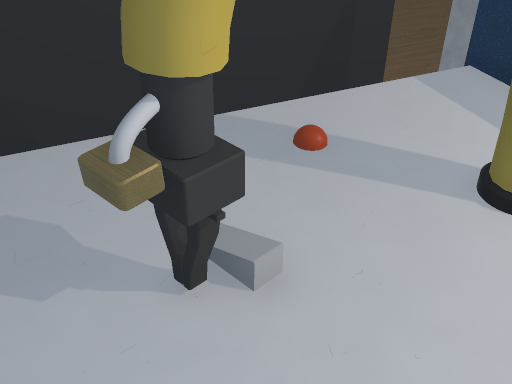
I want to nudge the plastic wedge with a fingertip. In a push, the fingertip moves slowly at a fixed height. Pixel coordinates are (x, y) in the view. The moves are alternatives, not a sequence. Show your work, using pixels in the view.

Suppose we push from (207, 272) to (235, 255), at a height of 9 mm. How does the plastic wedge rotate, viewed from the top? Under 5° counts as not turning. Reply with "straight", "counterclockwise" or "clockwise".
Center of mass: (238, 251)
The line of the push goes through the center of mass.
That leaves almost no lever to turn it.
Answer: straight

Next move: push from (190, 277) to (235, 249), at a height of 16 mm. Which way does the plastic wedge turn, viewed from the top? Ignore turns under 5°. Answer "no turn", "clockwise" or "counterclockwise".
Center of mass: (238, 251)
The line of the push goes through the center of mass.
That leaves almost no lever to turn it.
Answer: no turn

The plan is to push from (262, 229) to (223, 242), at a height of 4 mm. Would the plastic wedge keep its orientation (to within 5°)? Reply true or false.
Center of mass: (238, 251)
Looking along the push, its line passes 25 mm right of the center of mass.
Pushing on the right turns it counterclockwise.
Answer: false

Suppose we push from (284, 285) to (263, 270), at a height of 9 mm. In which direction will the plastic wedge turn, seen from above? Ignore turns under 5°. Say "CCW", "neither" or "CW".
Center of mass: (238, 251)
The line of the push goes through the center of mass.
That leaves almost no lever to turn it.
Answer: neither

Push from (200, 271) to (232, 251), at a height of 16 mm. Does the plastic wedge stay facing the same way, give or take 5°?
Center of mass: (238, 251)
The line of the push goes through the center of mass.
That leaves almost no lever to turn it.
Answer: Yes.
